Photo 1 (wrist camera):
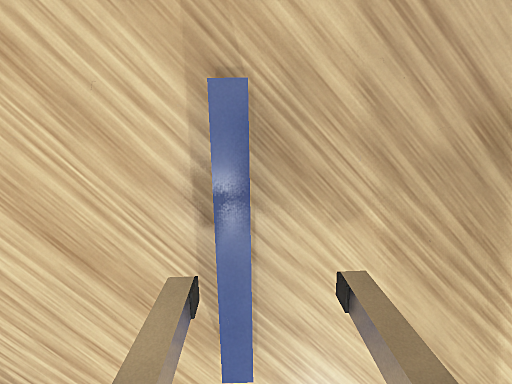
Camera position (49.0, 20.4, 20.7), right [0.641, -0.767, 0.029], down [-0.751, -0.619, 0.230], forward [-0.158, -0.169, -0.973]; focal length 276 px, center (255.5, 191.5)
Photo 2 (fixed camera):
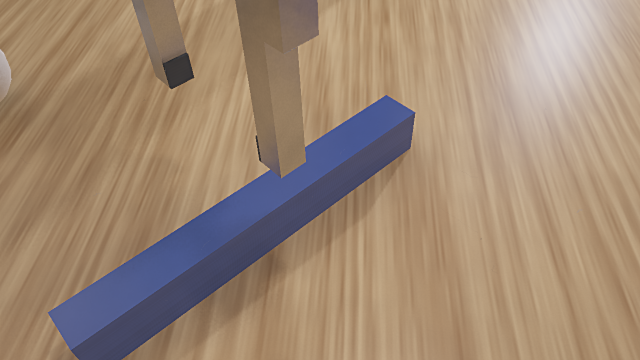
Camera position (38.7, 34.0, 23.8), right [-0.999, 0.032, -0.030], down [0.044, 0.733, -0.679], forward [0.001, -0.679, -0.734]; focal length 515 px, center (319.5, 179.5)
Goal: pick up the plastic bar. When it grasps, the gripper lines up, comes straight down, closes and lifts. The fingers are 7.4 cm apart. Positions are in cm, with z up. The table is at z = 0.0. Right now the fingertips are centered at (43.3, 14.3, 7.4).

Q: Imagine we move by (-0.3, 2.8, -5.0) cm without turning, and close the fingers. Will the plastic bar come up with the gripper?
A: Yes.

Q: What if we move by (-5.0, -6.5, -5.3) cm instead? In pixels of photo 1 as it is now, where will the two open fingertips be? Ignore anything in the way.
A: (237, 339) and (330, 335)

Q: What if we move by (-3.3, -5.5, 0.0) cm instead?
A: (239, 378) and (363, 373)

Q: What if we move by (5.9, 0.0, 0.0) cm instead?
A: (270, 207) and (415, 202)

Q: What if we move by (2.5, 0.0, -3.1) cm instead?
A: (231, 231) and (347, 228)

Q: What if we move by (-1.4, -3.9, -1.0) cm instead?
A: (239, 330) and (361, 325)

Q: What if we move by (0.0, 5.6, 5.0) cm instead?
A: (36, 278) and (262, 270)

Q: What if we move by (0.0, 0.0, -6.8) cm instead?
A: (214, 238) and (308, 235)

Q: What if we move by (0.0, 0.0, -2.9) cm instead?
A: (206, 262) and (322, 258)
